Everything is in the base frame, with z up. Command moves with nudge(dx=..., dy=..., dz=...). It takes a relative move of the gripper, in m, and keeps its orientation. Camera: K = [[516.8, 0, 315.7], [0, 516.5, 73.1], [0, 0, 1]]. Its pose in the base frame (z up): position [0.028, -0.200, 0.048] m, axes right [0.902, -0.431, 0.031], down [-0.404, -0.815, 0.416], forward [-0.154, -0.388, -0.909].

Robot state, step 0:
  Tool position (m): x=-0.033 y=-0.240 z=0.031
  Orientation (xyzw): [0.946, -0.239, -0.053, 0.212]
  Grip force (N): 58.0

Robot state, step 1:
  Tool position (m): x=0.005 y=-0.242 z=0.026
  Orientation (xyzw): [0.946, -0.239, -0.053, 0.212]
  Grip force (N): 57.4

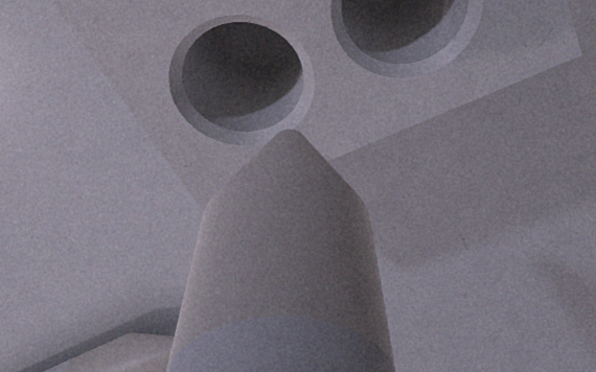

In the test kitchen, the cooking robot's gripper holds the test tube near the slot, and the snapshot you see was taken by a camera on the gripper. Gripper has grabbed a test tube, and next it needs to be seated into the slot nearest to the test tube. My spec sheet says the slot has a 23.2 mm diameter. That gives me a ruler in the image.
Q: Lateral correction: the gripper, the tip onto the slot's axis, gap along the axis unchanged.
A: nudge(dx=-0.007, dy=0.006, dz=0.000)
